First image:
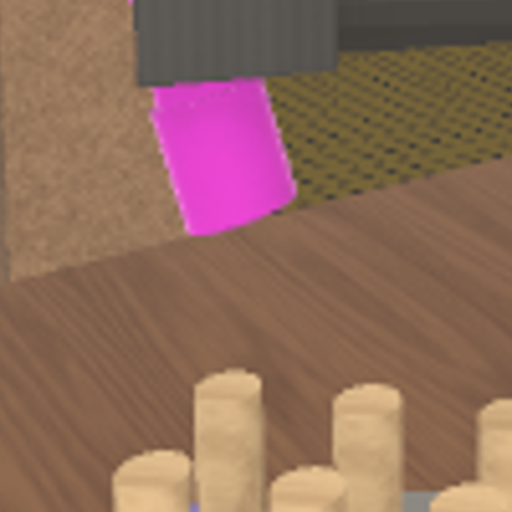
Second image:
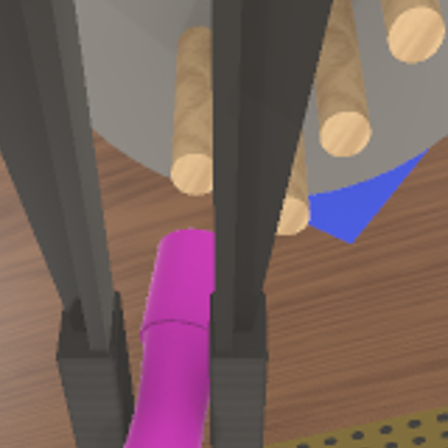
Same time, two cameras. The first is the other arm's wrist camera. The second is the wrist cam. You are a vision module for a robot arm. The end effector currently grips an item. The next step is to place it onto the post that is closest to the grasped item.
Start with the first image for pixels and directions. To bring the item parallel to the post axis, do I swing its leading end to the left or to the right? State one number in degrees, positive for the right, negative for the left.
-14.9
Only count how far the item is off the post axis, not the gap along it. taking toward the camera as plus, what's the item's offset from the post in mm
+1.7 mm
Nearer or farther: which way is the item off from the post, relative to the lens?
Nearer
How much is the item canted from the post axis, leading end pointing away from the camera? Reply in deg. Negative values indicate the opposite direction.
-9.2
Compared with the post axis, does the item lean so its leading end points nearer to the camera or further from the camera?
nearer
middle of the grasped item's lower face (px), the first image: (243, 212)
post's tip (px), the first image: (227, 388)
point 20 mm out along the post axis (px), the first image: (224, 259)
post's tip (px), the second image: (195, 174)
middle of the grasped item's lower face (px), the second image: (201, 255)
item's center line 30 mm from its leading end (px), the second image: (172, 401)
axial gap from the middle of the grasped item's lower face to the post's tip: 27.5 mm
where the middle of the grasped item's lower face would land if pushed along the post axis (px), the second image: (203, 162)
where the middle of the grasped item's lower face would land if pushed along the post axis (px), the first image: (247, 391)
